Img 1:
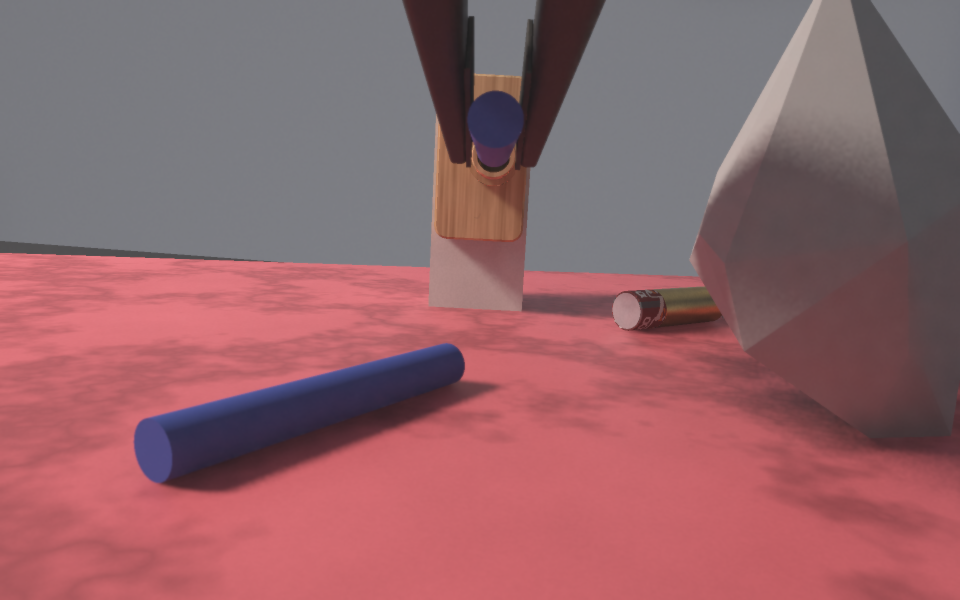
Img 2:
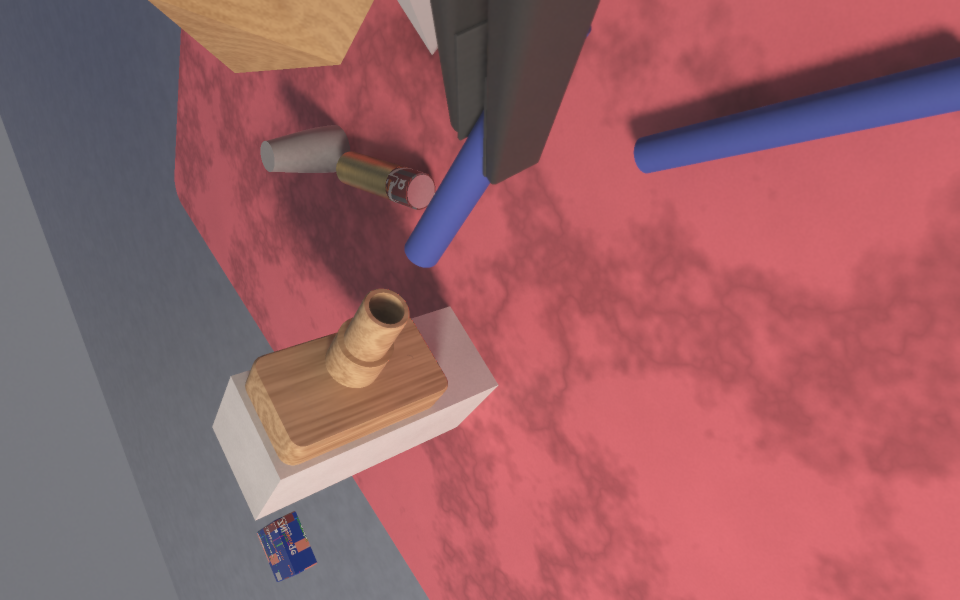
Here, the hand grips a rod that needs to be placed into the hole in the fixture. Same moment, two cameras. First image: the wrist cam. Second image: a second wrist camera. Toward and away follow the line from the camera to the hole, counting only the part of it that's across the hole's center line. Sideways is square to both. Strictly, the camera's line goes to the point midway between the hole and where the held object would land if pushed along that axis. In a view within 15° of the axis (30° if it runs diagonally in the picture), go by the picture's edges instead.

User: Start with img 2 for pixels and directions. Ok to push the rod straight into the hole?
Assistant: Yes. It's lined up and straight, so guide it straight in.
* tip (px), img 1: (494,149)
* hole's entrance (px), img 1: (493,155)
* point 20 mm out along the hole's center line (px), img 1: (493,151)
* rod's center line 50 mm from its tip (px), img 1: (494,132)
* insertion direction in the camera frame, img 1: [0.01, -0.15, 0.99]
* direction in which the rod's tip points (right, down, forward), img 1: [0.01, -0.15, 0.99]
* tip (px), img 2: (421,252)
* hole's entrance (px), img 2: (386,308)
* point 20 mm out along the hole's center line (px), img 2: (411,269)
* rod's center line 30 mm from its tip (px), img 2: (469,176)
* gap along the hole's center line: 27.8 mm
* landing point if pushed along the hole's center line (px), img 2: (387,308)
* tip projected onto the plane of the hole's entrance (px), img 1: (493,155)
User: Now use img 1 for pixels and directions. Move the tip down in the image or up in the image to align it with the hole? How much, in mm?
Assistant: 0.0 mm
